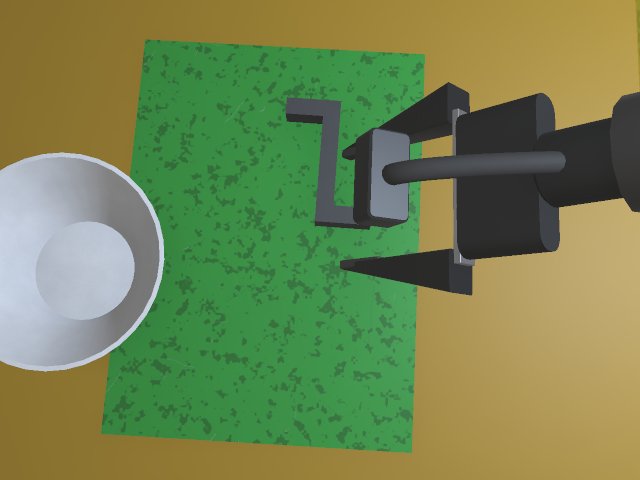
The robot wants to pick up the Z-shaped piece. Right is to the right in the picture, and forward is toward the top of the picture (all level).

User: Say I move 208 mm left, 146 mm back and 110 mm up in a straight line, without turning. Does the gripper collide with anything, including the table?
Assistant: Yes.
